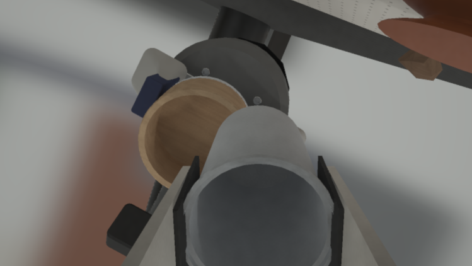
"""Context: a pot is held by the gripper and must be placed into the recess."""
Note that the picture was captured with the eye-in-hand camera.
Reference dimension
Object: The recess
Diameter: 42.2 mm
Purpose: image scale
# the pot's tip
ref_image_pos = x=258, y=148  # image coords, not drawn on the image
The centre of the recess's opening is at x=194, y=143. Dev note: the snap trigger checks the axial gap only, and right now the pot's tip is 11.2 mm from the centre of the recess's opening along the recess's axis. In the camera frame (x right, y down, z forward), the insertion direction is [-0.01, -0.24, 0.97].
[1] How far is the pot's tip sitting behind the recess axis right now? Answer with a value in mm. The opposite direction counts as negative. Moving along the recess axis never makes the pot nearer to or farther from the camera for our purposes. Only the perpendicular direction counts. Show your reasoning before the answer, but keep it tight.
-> Tip at x=258, y=148, recess at x=194, y=143
Gap along the axis ≈ 11.2 mm
Pushed straight in, it lands at x=258, y=140
Its miss has a component of 17.6 px toward the viewer
Scale that way ≈ 2.25 px/mm
Offset = 17.6 / 2.25 = 7.8 mm
Final answer: -7.8

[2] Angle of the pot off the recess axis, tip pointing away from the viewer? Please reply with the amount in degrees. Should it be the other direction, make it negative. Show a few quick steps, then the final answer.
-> If it were straight, the pot would be seen about 19° from end-on
It's seen about 19° from end-on
Its back end leans 19 - 19 = 0°
Final answer: 0
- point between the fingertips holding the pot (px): x=258, y=189
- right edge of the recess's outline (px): x=242, y=154
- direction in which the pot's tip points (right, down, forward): [-0.01, -0.25, 0.97]
